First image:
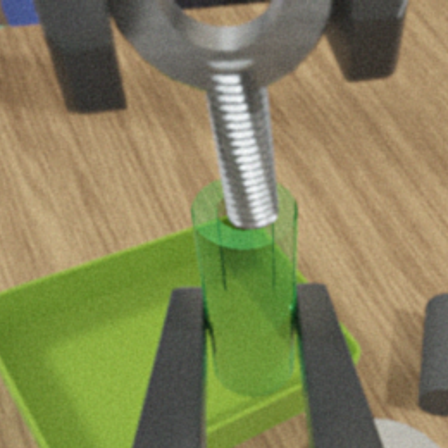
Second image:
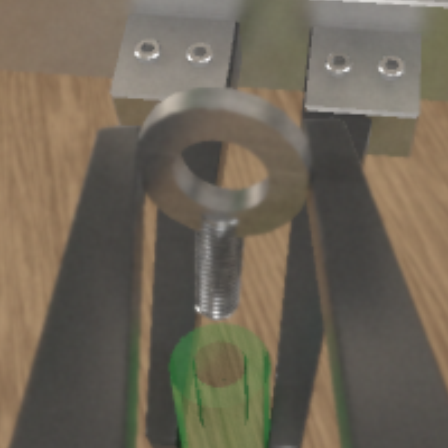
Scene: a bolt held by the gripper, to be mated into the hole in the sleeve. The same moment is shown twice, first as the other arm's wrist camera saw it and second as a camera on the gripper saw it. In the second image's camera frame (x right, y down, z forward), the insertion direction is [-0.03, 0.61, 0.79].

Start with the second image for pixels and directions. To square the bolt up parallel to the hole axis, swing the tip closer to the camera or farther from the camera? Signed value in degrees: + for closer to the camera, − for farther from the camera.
1

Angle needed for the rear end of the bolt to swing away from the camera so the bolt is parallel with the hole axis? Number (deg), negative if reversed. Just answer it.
1

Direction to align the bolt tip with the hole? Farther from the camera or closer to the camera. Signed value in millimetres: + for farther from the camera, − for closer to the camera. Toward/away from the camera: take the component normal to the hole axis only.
-5

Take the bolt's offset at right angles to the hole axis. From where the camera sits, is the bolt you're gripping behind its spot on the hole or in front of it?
Behind

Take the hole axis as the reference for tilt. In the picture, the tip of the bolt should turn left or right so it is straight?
right

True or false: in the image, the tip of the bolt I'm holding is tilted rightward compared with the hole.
False
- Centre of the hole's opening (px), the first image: [244, 210]
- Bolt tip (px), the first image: [253, 212]
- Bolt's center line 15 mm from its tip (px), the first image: [231, 60]
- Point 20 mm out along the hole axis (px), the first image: [232, 12]
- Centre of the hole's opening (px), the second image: [220, 364]
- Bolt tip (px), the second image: [216, 303]
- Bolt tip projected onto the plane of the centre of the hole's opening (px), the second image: [218, 325]
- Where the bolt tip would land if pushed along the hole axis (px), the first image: [255, 245]

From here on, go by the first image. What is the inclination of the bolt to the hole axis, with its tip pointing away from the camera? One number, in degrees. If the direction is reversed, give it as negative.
0
